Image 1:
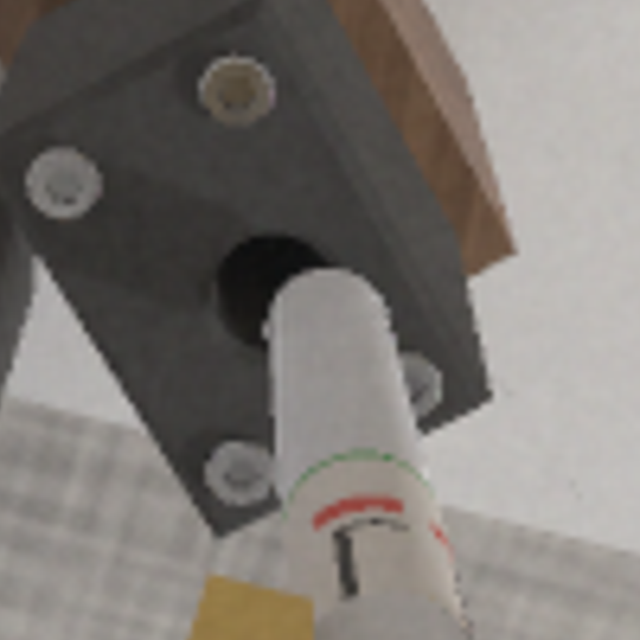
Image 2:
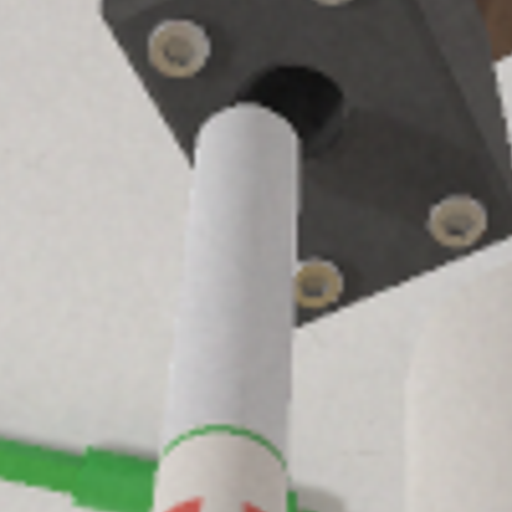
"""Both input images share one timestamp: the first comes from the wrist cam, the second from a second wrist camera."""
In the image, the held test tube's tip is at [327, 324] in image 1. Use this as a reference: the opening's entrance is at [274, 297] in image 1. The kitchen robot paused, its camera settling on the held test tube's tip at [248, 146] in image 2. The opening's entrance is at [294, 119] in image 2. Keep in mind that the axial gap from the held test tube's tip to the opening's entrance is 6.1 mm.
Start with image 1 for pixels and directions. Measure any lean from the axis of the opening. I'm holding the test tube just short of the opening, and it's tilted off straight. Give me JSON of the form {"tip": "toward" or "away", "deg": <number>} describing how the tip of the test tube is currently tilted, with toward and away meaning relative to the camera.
{"tip": "away", "deg": 3}
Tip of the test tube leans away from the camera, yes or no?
Yes
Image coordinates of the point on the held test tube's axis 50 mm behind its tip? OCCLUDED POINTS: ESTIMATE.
[365, 549]
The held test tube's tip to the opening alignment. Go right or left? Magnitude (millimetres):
Left, 4 mm
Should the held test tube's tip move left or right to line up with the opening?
Left
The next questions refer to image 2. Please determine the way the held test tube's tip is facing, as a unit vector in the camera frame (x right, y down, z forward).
[0.02, -0.67, 0.74]
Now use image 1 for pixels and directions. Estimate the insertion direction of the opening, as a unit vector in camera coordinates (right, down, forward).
[-0.09, -0.37, 0.92]
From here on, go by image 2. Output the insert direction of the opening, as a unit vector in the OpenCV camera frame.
[-0.01, -0.63, 0.78]
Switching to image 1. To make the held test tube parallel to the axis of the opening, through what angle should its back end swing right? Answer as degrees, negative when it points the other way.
-2
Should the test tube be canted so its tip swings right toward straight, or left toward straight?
Right
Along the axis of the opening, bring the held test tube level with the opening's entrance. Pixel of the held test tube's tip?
[326, 299]
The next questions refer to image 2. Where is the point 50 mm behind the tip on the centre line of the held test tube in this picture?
[219, 511]
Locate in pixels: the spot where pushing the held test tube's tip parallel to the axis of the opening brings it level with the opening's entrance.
[249, 115]
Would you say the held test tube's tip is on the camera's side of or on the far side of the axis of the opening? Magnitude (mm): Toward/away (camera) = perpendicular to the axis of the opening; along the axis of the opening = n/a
0 mm
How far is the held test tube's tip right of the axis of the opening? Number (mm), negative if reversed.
-4
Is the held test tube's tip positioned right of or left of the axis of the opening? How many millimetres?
Left, 4 mm
